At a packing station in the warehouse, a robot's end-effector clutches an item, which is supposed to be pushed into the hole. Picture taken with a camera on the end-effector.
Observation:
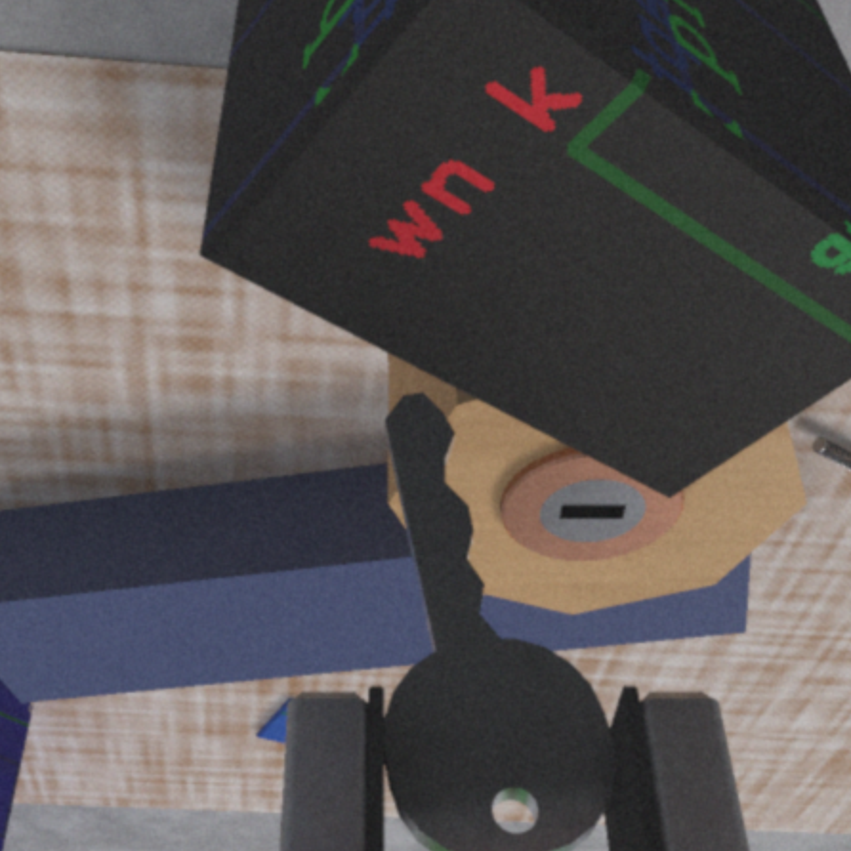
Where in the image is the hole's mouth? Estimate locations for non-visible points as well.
(592, 511)
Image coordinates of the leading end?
(412, 399)
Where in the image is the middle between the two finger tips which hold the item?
(496, 726)
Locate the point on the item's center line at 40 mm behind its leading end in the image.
(493, 733)
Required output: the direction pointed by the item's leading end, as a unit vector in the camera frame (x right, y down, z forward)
[-0.17, -0.78, 0.61]
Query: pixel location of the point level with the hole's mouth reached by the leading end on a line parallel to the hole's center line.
(412, 391)
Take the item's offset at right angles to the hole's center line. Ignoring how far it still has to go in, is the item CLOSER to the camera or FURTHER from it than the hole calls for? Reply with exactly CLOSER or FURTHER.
CLOSER
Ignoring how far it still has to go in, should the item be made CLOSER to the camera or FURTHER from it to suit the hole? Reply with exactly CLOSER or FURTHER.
FURTHER
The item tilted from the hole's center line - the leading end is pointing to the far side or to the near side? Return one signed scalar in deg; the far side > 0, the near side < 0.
-5
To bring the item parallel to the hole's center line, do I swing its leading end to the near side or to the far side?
far side
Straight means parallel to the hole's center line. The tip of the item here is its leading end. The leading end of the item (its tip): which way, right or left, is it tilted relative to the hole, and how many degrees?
Left, 9°
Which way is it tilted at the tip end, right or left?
left
